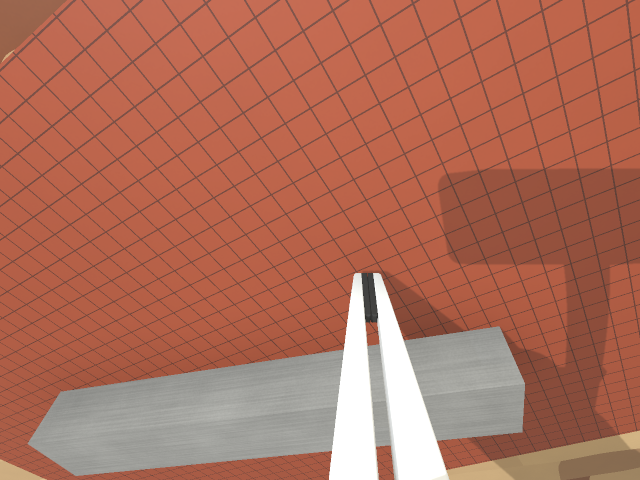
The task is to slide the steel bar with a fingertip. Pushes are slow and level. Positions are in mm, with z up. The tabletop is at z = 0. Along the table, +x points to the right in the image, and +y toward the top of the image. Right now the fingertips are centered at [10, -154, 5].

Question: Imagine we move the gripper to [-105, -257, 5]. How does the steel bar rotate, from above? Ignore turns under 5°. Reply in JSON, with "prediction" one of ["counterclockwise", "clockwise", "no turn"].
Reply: {"prediction": "counterclockwise"}

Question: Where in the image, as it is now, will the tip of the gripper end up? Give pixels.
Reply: [146, 410]

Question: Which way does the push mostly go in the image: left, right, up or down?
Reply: left

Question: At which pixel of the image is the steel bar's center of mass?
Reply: [263, 409]

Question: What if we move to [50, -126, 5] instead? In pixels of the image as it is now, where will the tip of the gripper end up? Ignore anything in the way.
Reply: [492, 216]

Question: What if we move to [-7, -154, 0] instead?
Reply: [322, 266]
